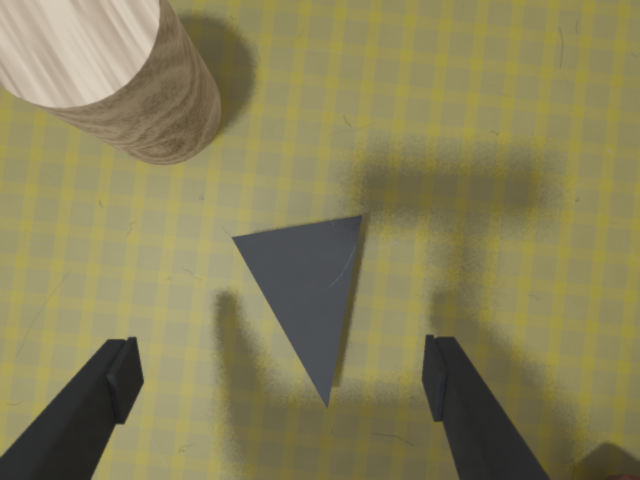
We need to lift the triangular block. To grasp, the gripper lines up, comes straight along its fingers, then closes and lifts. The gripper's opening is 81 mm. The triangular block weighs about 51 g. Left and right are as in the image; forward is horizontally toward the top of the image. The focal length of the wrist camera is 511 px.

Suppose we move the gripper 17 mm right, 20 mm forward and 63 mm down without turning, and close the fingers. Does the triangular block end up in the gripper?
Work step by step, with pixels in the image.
Open fingertips: (236, 277) and (432, 276)
Their height above the table: 18 mm
Way in: clear.
The fingers overlap it by 17 mm from their tips.
Width at the pads: 40 mm
Once gripped, the pads press on it about 20° from head-on.
Weight: about 51 g
Center of mass: (307, 284)
The pads can hold that.
Answer: Yes
